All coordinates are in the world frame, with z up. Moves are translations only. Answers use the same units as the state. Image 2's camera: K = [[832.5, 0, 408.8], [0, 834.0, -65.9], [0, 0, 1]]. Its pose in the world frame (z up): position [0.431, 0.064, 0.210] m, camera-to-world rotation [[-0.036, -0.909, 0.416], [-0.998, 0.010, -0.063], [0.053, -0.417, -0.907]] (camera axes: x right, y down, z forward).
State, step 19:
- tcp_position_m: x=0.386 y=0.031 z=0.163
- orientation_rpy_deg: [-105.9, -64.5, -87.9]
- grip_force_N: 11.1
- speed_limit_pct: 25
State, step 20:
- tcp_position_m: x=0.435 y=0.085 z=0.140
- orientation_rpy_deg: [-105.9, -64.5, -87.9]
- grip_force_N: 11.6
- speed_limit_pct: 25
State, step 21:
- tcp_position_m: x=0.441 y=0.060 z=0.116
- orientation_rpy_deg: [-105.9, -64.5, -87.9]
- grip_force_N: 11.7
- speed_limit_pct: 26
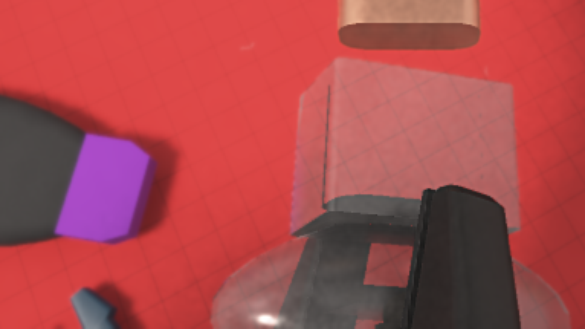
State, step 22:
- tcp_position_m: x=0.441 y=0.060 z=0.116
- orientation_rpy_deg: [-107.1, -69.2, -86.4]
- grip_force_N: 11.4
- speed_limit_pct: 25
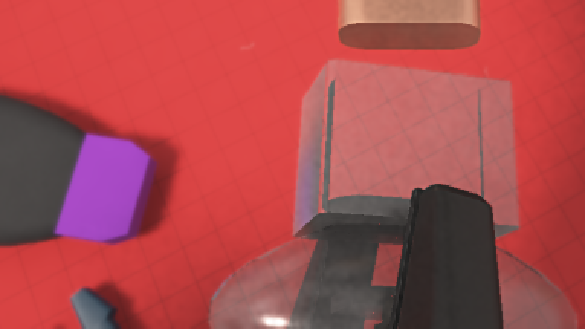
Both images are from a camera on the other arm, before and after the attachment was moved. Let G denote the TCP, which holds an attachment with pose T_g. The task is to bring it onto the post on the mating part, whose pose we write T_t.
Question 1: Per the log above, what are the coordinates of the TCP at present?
x=0.441 y=0.060 z=0.116

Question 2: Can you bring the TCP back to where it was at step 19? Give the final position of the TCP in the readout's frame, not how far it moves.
x=0.386 y=0.031 z=0.163
